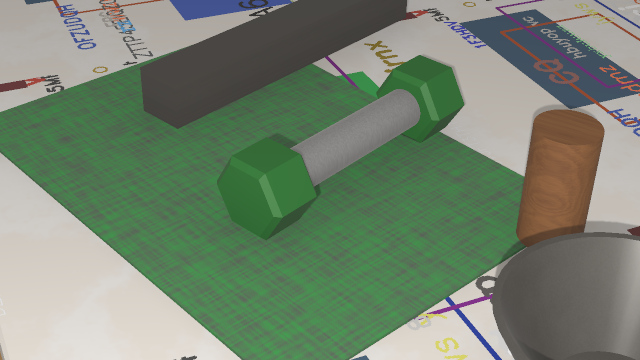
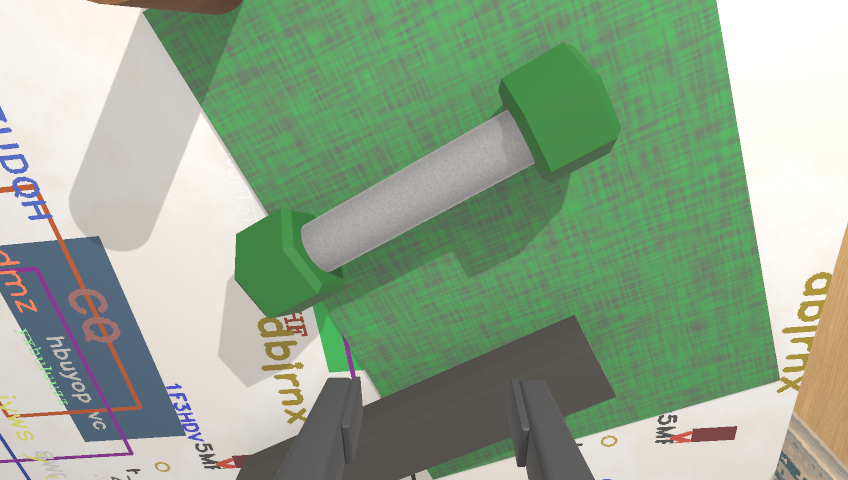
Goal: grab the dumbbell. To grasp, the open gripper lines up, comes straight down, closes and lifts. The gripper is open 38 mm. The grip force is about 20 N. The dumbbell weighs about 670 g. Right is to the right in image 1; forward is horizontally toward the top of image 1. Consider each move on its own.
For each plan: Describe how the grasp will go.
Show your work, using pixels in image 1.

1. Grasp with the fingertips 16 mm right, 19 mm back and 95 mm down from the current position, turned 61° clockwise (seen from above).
Open fingertips: [323, 132] and [374, 157]
Their height above the table: 18 mm
Way in: clear.
The fingers overlap it by 15 mm from their tips.
Width at the pads: 23 mm
Once gripped, the pads press on it head-on.
Weight: about 670 g
Center of mass: [348, 140], 0 mm horizontally from the middle of where it's gripped
The pads can hold that.
Answer: It's held firmly, and lifts cleanly.

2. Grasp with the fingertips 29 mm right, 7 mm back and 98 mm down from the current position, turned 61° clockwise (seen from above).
Open fingertips: [344, 124] and [395, 149]
Their height above the table: 16 mm
Way in: clear.
The fingers overlap it by 17 mm from their tips.
Width at the pads: 23 mm
Once gripped, the pads press on it head-on.
Weight: about 670 g
Center of mass: [348, 140], 18 mm horizontally from the middle of where it's gripped
The pads can hold that.
Answer: It's held firmly, and lifts cleanly.

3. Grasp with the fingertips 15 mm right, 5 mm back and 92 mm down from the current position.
Open fingertips: [314, 132] and [377, 122]
Their height above the table: 21 mm
Way in: a finger hits the dumbbell at [379, 105].
Answer: A finger hits the dumbbell on the way in.

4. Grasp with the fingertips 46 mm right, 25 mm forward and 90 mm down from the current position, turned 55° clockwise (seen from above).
Open fingertips: [371, 88] and [425, 107]
Their height above the table: 24 mm
Way in: a finger hits the dumbbell at [433, 78].
Answer: A finger hits the dumbbell on the way in.

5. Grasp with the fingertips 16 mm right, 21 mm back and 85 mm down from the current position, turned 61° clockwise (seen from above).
Open fingertips: [323, 118] and [374, 143]
Their height above the table: 28 mm
Way in: clear.
The fingers overlap it by 5 mm from their tips.
They meet a corner or a slope.
That's too steep for friction to hold.
Answer: It slips out of the fingers as they lift.

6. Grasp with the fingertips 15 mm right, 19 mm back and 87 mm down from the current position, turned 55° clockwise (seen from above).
Open fingertips: [319, 121] and [375, 143]
Their height above the table: 26 mm
Way in: clear.
The fingers overlap it by 7 mm from their tips.
They meet a corner or a slope.
That's too steep for friction to hold.
Answer: It slips out of the fingers as they lift.
